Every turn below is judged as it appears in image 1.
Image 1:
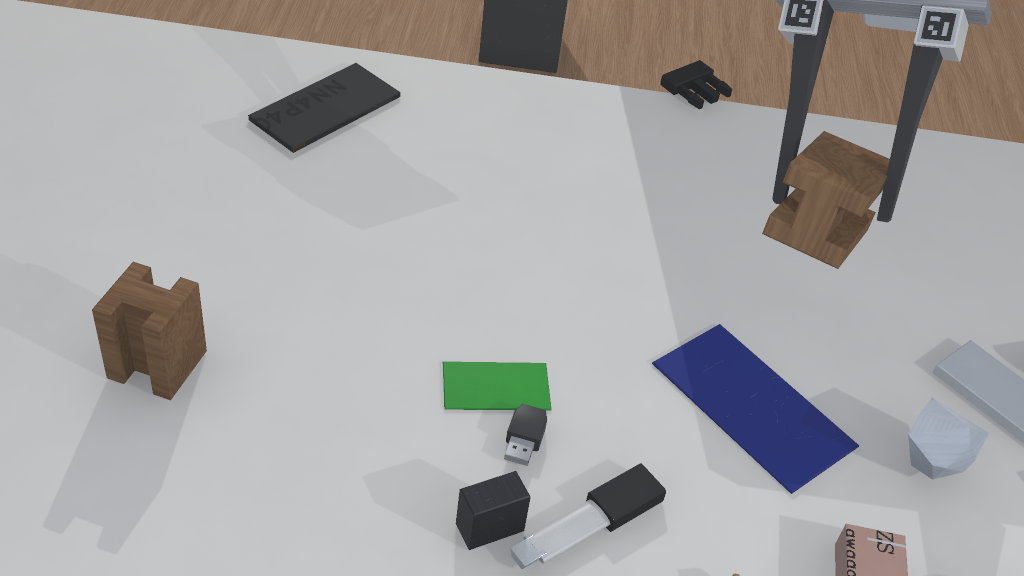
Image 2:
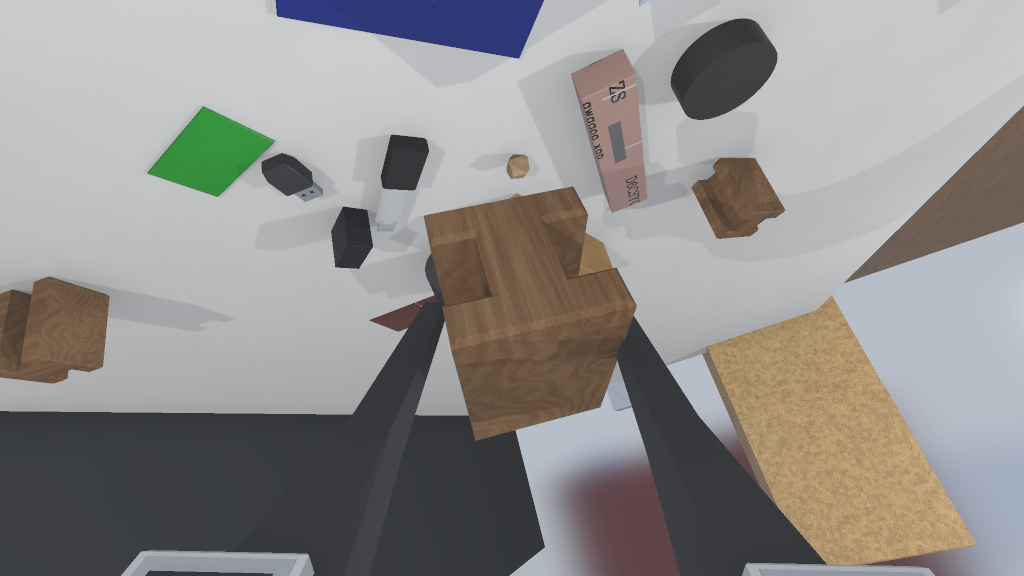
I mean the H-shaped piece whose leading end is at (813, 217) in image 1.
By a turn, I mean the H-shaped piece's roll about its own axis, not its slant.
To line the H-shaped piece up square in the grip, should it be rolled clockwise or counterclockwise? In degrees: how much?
counterclockwise, 16°

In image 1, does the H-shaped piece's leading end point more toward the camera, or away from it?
toward
